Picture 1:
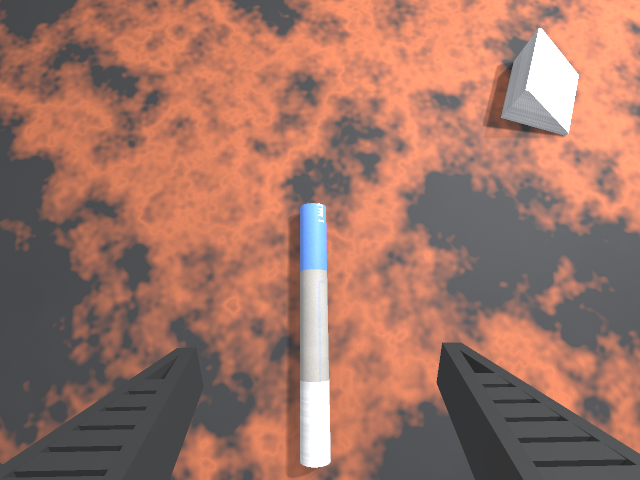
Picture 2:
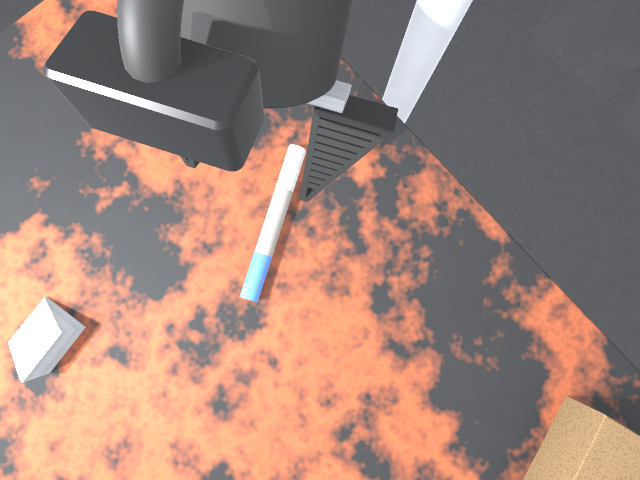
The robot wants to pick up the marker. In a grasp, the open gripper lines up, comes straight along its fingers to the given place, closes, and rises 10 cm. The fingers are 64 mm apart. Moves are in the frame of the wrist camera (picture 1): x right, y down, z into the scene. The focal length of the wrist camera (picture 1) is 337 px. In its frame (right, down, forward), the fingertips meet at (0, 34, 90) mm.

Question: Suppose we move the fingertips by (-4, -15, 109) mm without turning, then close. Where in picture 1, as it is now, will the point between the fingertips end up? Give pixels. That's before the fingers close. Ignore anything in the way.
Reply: (313, 271)

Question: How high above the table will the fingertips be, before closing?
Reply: 9 mm

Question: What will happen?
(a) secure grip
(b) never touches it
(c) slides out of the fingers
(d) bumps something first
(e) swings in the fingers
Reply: a

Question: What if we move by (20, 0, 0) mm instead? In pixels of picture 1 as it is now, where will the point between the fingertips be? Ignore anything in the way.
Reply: (393, 365)

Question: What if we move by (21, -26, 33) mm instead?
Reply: (375, 259)
